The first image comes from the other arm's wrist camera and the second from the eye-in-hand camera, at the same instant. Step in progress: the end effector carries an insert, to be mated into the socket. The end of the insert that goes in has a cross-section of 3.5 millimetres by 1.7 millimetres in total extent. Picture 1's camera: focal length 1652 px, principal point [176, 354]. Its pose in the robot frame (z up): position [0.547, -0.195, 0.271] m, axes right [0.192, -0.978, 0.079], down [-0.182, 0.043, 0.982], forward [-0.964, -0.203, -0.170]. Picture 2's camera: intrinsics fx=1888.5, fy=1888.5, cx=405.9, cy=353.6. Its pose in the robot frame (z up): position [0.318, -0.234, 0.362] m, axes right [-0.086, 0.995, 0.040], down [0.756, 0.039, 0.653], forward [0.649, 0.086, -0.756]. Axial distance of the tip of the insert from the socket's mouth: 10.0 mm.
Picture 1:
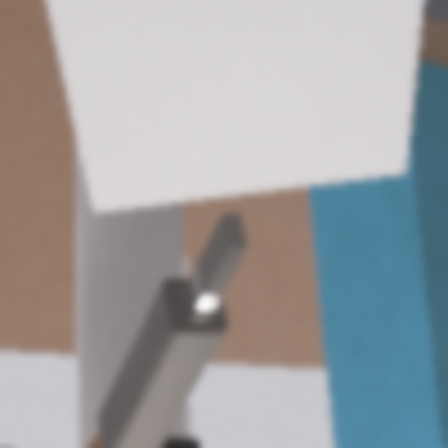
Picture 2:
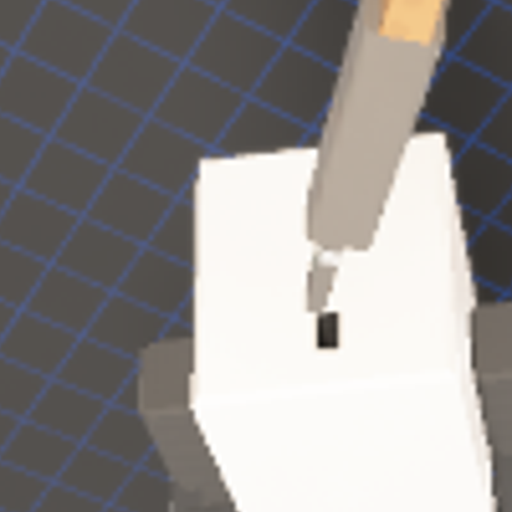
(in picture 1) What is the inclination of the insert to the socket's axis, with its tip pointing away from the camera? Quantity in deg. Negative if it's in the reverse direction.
4
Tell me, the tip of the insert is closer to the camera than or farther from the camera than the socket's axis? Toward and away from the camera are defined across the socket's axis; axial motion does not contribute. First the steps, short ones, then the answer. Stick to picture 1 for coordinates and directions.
Picture 1: tip at [235, 230], socket at [232, 131]
Picture 2: tip at [314, 296], socket at [328, 331]
Let g be the gap along the axis, d the offset away from picture 1's camera, and s the offset to the right in picture 1
s ≈ -0.4 mm
In picture 1 it looks 8.1 mm out along the axis: 0.55 g - 0.83 d = 8.1
In picture 2 it looks 3.1 mm out along the axis: 0.57 g + 0.81 d + 0.15 s = 3.1
Solving: g = 10.0 mm, d = -3.1 mm
Final answer: Closer
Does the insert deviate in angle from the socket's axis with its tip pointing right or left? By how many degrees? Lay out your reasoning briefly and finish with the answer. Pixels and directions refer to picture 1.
Tip at [235, 230]
30 mm back along its center line: [145, 400]
If it were straight, that would be at [246, 381]
The difference has a component of 101.3 px left
At about 10.15 px/mm, that's 101.3 / 10.15 = 10.0 mm
Its back end leans asin(10.0 / 30) = 19° that way, so its tip points right
Final answer: Right, 19°
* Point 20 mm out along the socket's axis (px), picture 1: [241, 256]
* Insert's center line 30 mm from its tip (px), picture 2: [384, 75]
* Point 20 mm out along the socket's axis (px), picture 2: [285, 196]
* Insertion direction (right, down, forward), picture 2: [0.14, 0.53, 0.84]
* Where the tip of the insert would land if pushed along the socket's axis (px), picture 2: [335, 359]
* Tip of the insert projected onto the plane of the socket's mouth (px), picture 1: [230, 165]
